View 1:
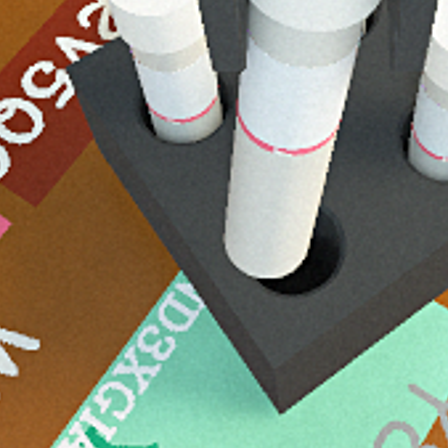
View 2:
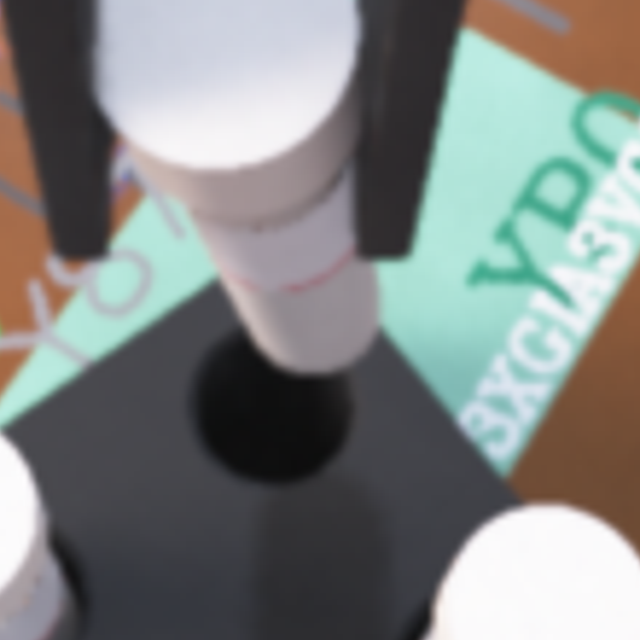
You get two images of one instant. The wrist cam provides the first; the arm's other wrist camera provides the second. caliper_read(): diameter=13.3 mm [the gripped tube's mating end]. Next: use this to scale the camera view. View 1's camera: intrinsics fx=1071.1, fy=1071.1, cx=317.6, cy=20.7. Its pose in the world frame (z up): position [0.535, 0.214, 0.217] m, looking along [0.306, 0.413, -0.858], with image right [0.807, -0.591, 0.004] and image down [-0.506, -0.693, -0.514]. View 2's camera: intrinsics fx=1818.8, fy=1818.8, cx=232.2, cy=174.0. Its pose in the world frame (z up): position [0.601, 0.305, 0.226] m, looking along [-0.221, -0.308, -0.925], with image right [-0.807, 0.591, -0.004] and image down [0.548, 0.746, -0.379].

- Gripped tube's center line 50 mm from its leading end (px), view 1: (297, 59)
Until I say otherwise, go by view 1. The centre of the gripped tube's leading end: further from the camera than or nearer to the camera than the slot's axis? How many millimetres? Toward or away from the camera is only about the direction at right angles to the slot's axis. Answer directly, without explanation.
Nearer, 4.8 mm
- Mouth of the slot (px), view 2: (274, 404)
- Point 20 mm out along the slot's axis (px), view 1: (290, 202)
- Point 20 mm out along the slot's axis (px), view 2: (278, 350)
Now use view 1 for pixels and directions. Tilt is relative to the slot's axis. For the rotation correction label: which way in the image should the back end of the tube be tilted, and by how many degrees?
Left, 6.9°
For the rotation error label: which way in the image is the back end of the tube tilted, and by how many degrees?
Right, 6.9°
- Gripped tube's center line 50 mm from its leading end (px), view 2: (266, 168)
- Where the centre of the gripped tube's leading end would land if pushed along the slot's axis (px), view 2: (309, 357)
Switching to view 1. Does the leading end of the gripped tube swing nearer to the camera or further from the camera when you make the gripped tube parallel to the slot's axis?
Further
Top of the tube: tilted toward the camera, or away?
Away
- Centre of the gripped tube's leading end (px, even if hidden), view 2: (315, 308)
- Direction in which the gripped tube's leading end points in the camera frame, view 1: [-0.11, 0.60, 0.79]
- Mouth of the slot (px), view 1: (292, 245)
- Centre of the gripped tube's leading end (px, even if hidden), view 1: (266, 241)
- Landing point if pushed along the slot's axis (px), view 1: (270, 274)
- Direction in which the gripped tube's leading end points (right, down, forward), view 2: [0.11, 0.27, 0.96]
